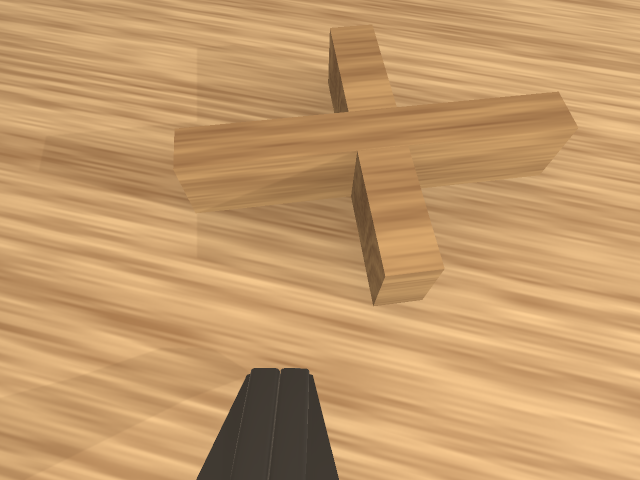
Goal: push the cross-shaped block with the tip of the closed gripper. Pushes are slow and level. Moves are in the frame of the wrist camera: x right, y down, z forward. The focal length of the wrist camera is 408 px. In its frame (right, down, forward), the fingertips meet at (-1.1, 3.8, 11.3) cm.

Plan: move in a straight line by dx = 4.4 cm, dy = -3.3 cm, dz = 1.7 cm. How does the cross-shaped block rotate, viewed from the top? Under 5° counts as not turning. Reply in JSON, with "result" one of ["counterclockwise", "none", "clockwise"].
{"result": "counterclockwise"}
